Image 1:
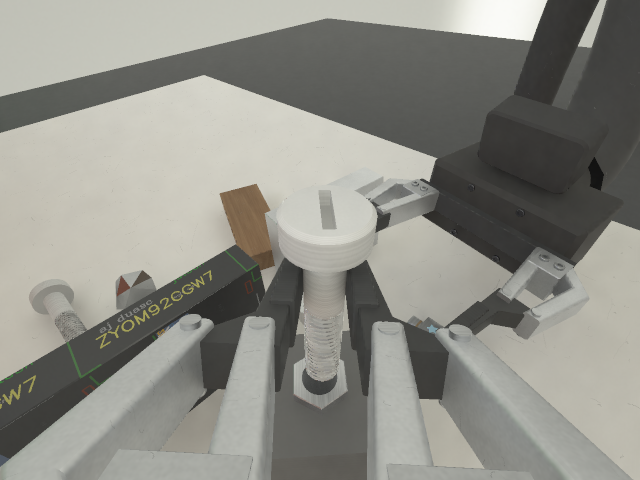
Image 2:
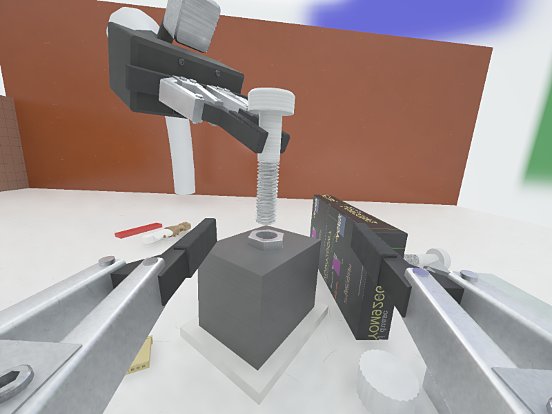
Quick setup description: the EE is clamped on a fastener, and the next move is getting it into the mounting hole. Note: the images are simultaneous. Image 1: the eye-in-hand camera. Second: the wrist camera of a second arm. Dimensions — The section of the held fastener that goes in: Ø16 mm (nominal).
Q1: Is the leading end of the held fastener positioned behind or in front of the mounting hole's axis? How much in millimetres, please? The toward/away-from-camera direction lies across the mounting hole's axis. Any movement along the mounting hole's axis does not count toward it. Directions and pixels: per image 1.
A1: 0.3 mm in front
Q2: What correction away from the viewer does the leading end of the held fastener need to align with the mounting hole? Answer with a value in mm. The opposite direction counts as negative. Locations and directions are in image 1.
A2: 0.3
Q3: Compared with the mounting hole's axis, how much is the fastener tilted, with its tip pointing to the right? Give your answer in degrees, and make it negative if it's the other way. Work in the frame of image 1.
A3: -3
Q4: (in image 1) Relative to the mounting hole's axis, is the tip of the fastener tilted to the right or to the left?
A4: Left
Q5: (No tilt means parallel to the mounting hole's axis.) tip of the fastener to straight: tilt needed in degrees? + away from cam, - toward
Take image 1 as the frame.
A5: +3°
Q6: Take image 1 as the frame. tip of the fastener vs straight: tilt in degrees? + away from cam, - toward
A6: -3°
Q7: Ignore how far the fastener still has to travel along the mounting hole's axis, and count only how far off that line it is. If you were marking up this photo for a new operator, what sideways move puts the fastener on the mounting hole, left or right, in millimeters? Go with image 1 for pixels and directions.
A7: Left, 1.7 mm
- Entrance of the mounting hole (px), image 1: (319, 376)
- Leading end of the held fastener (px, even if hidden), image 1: (322, 365)
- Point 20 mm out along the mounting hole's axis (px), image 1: (317, 356)
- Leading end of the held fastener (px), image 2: (265, 221)
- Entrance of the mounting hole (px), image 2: (266, 235)
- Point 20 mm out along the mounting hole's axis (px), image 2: (267, 209)
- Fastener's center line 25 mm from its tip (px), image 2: (267, 189)
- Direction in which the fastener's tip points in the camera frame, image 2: [-0.06, 0.96, 0.28]
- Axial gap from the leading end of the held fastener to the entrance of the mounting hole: 11.3 mm
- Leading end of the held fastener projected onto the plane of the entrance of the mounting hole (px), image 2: (265, 235)
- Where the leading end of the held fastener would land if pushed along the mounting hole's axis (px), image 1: (323, 377)
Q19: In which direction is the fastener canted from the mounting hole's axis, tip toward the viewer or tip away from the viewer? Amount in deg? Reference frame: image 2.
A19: 4° away
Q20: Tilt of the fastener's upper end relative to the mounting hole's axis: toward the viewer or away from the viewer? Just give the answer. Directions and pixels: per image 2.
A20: Toward
